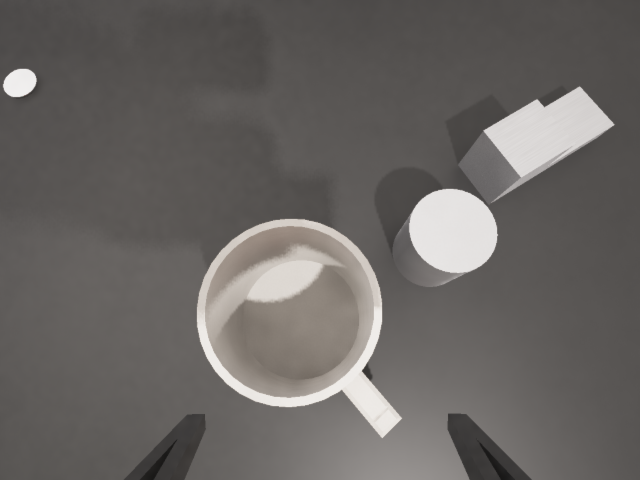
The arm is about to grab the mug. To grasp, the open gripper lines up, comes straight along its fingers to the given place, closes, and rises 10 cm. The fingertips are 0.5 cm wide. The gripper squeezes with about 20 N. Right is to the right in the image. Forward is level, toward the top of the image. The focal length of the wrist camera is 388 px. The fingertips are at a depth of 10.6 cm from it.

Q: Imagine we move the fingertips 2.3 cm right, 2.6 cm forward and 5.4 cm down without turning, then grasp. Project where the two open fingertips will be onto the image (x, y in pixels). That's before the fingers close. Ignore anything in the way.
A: (302, 329) and (458, 329)

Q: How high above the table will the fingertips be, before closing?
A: 8.6 cm

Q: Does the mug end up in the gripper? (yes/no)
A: no
